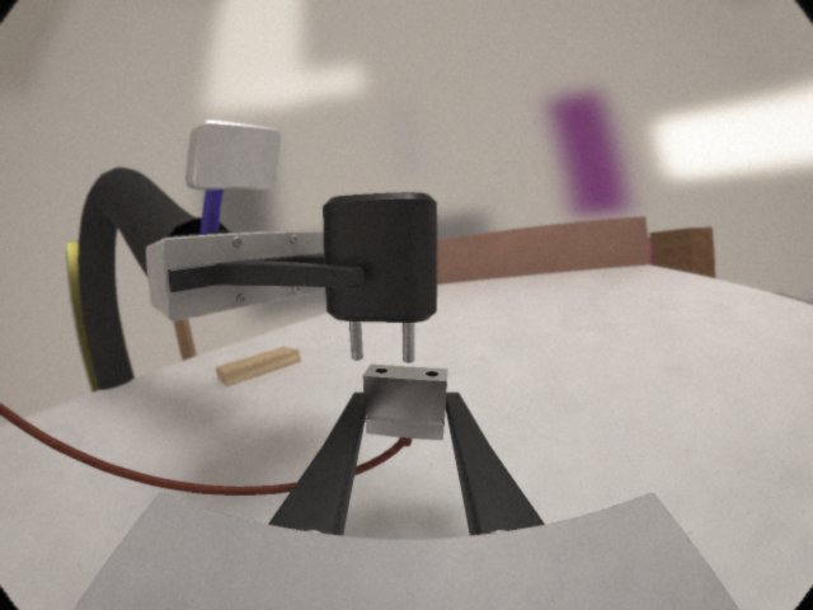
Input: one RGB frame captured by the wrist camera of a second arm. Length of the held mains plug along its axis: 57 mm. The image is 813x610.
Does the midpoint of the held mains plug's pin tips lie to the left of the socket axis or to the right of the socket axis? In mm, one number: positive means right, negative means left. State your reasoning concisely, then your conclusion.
Tip at [382, 360], socket at [406, 372]
Gap along the axis ≈ 5.5 mm
Pushed straight in, it lands at [383, 374]
Its miss has a component of 23.5 px left
Scale that way ≈ 2.72 px/mm
Offset = 23.5 / 2.72 = 8.6 mm
=> -8.6
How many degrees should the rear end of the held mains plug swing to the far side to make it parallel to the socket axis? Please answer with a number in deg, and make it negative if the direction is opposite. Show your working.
If it were straight, the held mains plug would be seen about 68° from end-on
It's seen about 68° from end-on
Its rear end leans 68 - 68 = 0°
=> 0
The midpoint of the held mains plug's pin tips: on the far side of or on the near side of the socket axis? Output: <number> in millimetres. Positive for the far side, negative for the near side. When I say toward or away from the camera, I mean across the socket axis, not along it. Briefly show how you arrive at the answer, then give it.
Tip at [382, 360], socket at [406, 372]
Gap along the axis ≈ 5.5 mm
Pushed straight in, it lands at [383, 374]
Its miss has a component of 1.5 px to the near side
Scale that way ≈ 1.11 px/mm
Offset = 1.5 / 1.11 = 1.4 mm
=> -1.4
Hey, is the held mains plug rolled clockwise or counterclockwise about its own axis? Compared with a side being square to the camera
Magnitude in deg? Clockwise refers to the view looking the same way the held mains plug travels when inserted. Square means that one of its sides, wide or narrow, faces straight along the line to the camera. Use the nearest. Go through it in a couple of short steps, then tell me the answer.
Across its tip, its midline runs from [351, 358] to [414, 361]
Square to the camera, that would run from [350, 361] to [414, 359]
So it's rolled about 12° clockwise
=> 12° clockwise
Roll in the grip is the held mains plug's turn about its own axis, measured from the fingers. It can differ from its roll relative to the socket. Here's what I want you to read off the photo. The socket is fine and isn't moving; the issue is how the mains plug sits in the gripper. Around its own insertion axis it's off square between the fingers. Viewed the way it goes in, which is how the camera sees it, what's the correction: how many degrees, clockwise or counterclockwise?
27 degrees clockwise
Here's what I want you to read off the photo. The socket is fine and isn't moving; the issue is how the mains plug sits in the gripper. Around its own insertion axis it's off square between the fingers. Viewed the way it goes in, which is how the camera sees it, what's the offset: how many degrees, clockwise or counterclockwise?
27 degrees counterclockwise
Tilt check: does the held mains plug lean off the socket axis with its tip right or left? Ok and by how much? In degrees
1° right
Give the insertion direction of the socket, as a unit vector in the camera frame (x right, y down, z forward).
[0.00, 0.98, 0.20]
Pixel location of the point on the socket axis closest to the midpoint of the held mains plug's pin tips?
[406, 358]
